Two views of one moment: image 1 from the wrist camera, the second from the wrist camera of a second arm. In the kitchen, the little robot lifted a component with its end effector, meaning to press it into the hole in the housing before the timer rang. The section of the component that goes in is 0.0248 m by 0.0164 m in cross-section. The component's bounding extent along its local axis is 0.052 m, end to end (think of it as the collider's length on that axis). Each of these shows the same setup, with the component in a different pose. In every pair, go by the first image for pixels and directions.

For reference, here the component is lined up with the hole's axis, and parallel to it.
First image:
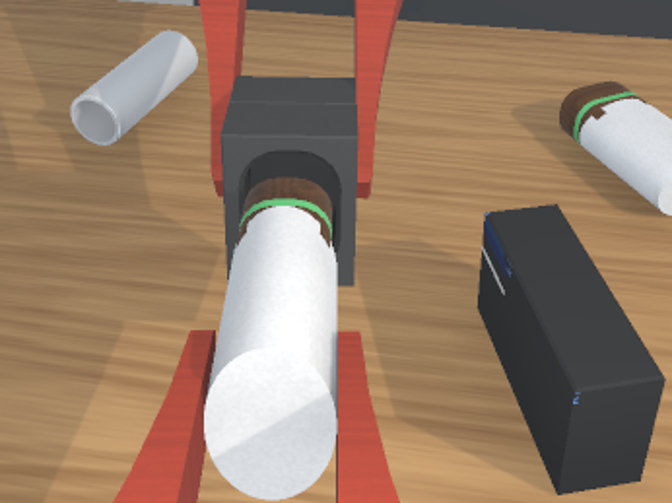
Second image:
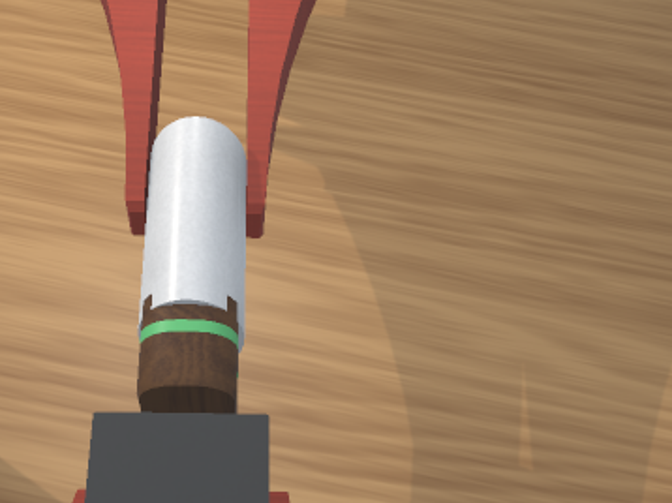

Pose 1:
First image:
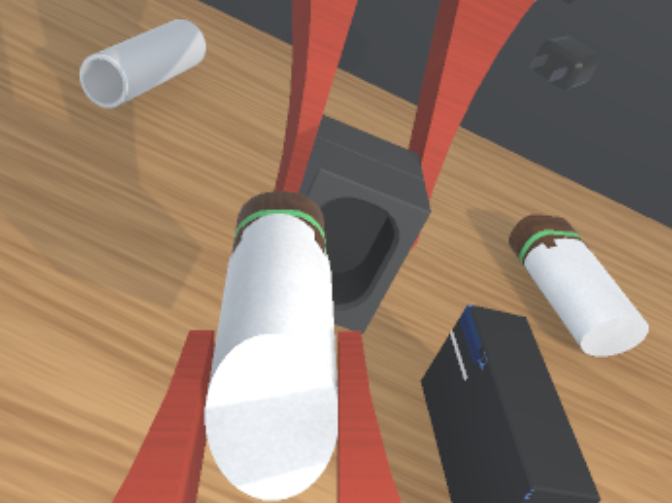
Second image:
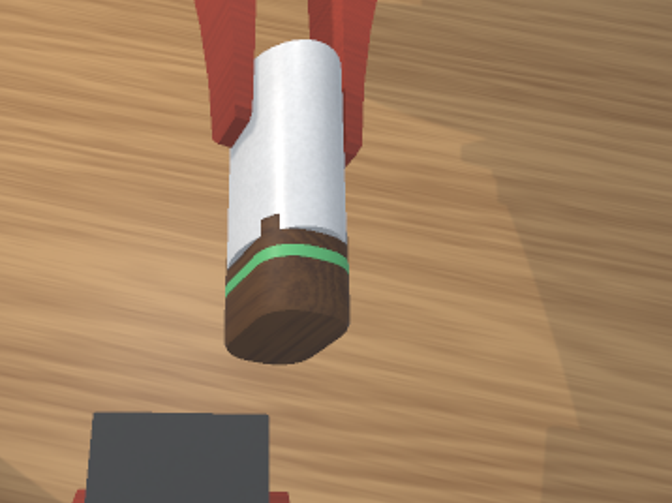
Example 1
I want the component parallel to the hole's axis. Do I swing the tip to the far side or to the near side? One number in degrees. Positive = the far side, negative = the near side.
-4
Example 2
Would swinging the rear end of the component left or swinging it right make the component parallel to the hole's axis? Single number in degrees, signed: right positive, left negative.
-1
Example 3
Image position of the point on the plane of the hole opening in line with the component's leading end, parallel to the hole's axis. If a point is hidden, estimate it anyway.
[284, 205]
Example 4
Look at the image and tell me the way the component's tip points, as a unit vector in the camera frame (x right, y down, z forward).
[-0.07, -0.37, 0.93]

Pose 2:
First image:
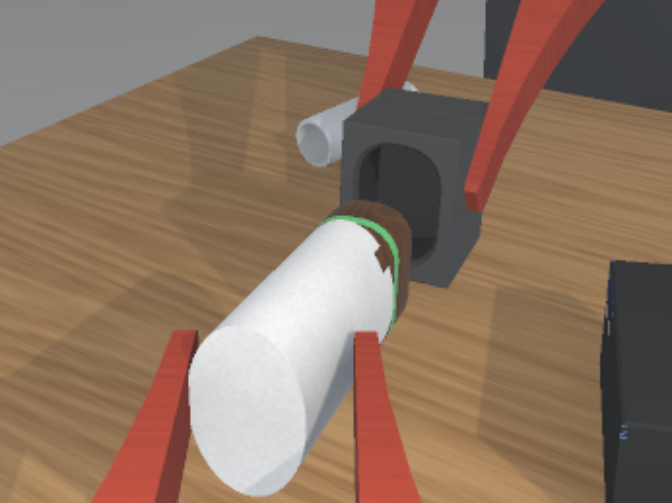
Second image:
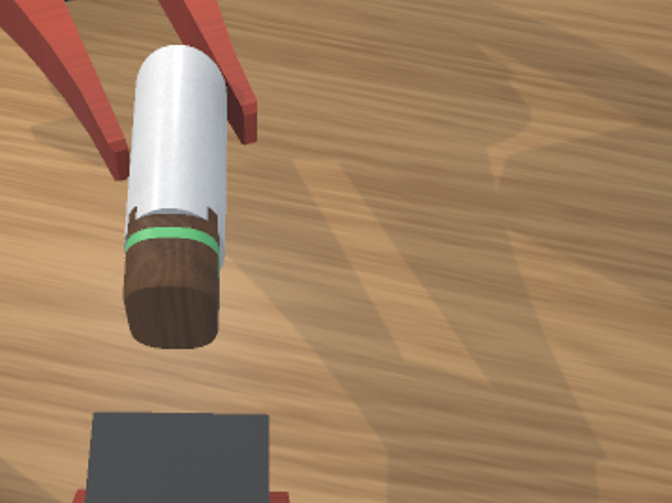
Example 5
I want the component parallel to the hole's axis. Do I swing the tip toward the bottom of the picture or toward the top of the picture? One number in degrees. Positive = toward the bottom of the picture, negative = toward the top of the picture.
0
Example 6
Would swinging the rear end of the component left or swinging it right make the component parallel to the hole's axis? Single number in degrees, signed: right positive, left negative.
-1
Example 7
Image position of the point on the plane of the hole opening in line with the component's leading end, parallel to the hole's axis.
[410, 212]
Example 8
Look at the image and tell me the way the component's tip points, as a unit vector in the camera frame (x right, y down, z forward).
[0.34, -0.32, 0.88]
